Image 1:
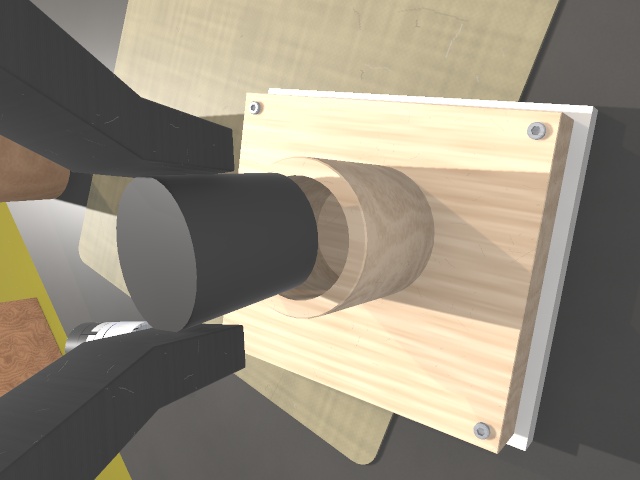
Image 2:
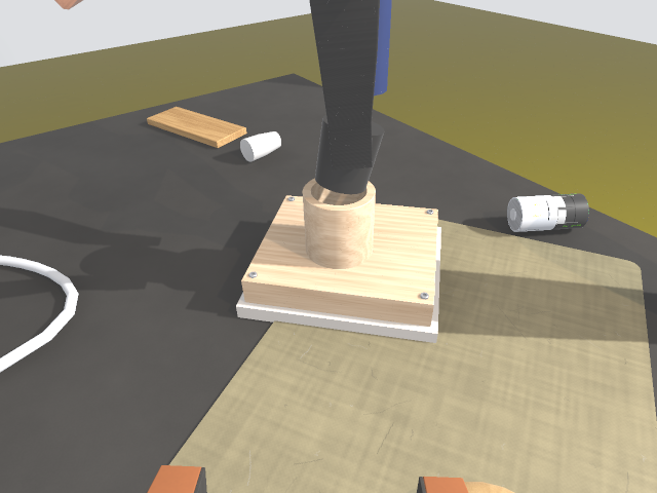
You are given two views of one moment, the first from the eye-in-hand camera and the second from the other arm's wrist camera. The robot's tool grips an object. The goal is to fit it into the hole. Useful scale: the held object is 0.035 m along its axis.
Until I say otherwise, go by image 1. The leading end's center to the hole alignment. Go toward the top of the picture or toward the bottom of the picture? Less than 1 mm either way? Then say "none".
down

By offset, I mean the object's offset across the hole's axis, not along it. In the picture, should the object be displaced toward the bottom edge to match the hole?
Yes

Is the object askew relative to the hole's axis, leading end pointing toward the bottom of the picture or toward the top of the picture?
up

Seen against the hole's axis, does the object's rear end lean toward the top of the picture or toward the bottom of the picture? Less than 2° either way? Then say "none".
down

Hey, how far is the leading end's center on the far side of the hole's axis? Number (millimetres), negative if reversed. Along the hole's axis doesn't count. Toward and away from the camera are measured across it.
0.8

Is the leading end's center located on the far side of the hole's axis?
yes

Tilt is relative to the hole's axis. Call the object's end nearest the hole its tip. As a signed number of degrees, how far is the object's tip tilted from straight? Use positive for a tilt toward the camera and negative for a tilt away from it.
+12°
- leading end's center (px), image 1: [277, 231]
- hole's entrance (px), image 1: [295, 238]
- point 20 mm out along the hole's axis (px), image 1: [244, 242]
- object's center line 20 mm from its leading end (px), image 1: [210, 244]
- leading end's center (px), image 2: [340, 182]
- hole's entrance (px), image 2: [338, 190]
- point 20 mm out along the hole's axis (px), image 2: [338, 159]
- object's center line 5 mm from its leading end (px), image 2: [342, 174]
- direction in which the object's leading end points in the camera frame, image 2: [-0.19, 0.84, 0.51]
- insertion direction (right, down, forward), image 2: [0.02, 0.80, 0.60]
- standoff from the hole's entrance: 6.4 mm
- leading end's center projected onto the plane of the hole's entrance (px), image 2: [340, 192]
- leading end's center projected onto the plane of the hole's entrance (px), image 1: [292, 230]

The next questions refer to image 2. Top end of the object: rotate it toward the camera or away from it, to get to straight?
Toward

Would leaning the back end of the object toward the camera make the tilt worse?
No

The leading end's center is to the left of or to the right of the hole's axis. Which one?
right
